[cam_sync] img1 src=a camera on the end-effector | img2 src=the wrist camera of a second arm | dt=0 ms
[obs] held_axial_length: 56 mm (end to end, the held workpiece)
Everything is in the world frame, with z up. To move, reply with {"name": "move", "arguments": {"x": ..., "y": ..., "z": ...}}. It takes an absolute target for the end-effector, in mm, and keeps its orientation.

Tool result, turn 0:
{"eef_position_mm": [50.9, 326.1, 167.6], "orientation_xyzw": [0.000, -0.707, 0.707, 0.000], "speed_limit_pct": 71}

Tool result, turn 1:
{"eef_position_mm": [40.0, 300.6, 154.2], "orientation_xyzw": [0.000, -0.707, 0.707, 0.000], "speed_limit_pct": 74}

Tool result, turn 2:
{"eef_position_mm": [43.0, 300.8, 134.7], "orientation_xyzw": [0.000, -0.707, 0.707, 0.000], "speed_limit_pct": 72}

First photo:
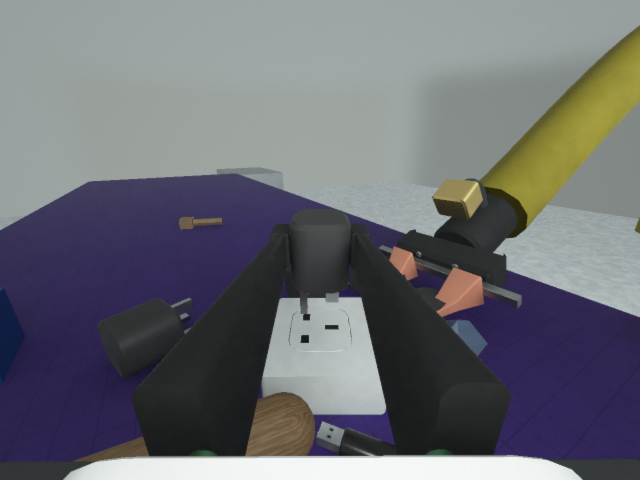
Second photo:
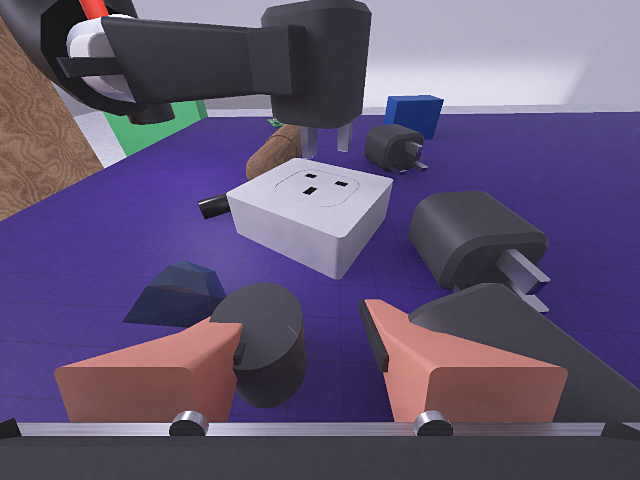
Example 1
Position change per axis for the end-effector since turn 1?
[3.0, 0.2, -19.5]
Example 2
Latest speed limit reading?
72%
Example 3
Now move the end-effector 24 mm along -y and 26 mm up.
{"name": "move", "arguments": {"x": 43.0, "y": 276.8, "z": 160.7}}
